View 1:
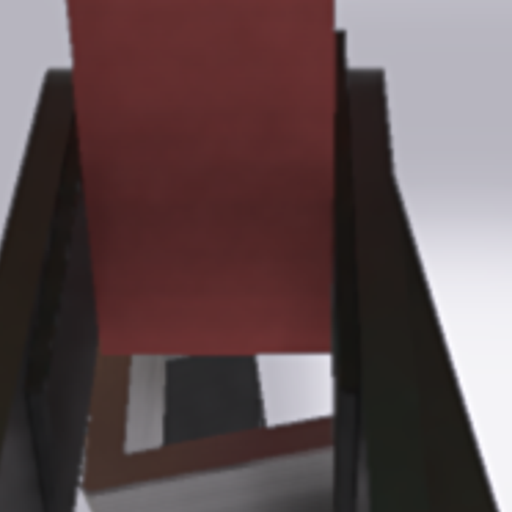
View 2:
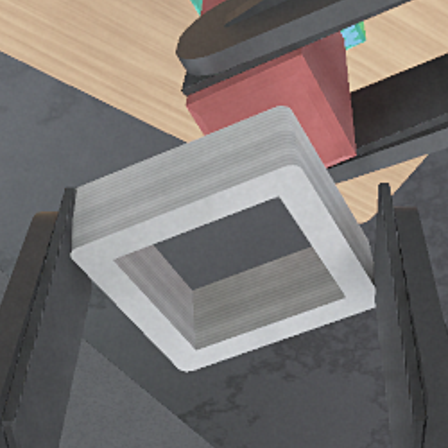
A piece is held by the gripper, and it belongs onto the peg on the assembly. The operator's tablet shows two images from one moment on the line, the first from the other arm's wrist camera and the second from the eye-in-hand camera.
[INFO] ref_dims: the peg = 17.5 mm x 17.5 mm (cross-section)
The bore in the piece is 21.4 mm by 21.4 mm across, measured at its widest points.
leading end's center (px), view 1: [245, 341]
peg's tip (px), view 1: [221, 291]
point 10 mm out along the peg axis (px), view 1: [224, 377]
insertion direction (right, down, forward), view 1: [0.00, -0.82, -0.58]
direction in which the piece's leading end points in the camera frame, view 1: [-0.22, -0.81, -0.55]
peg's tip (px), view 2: [272, 136]
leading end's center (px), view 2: [228, 218]
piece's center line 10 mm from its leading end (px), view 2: [234, 278]
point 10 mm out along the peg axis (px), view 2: [271, 177]
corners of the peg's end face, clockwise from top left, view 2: [199, 116], [296, 73], [342, 157], [249, 195]
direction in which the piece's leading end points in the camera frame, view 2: [-0.11, -0.73, 0.68]
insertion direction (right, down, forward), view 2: [0.01, -0.59, 0.81]
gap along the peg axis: 1.27 cm
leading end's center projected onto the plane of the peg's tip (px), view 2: [232, 164]
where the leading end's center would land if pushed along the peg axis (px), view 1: [242, 235]
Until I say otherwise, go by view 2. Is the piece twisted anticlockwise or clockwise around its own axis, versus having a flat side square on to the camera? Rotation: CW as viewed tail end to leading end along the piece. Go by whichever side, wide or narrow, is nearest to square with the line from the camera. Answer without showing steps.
anticlockwise
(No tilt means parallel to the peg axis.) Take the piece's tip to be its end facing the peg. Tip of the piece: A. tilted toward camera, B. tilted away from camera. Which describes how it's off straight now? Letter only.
A
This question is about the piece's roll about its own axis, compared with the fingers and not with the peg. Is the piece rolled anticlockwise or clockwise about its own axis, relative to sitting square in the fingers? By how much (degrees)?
anticlockwise, 23°
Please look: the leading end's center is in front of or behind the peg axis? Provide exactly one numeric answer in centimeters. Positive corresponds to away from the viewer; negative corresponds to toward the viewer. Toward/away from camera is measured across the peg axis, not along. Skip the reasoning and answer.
0.49
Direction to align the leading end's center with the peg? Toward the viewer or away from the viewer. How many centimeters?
toward, 0.49 cm
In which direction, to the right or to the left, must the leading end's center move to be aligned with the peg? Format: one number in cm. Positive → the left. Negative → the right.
-0.53
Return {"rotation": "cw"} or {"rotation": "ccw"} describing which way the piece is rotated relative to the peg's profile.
{"rotation": "cw"}
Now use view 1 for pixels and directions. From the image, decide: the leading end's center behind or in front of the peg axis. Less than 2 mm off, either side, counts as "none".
behind
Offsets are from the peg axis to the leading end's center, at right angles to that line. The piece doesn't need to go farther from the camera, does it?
No, it doesn't.
